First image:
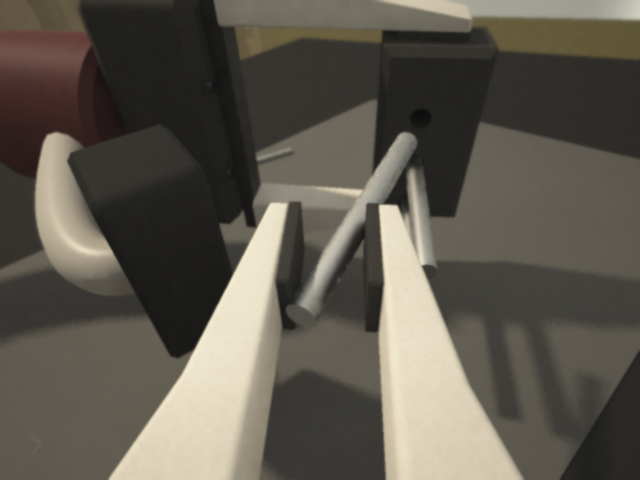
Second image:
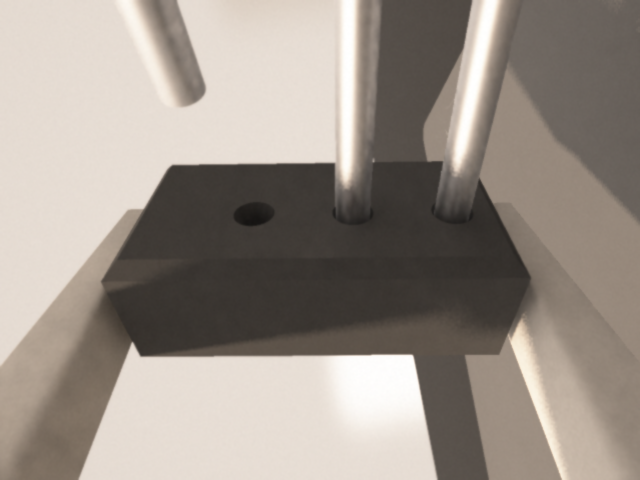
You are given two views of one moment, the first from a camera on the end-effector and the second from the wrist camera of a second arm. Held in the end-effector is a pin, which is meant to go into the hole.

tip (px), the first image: (406, 142)
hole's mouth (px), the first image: (420, 118)
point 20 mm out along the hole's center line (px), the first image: (425, 152)
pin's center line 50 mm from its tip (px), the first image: (331, 265)
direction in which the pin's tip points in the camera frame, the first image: [0.41, -0.63, 0.66]
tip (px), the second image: (182, 91)
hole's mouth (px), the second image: (254, 213)
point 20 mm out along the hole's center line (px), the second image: (234, 94)
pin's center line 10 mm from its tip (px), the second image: (149, 9)
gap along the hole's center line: 22.7 mm
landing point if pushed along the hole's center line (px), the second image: (218, 236)
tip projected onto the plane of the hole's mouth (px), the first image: (402, 103)
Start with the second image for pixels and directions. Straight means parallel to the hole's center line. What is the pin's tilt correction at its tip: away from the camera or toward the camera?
The tip needs 19° toward the camera.
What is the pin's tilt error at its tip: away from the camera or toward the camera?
The tip is off by 19° away from the camera.
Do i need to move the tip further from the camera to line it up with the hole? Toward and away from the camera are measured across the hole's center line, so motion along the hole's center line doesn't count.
yes
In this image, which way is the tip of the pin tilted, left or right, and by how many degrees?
Right, 6 degrees
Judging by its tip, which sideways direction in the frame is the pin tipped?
Right
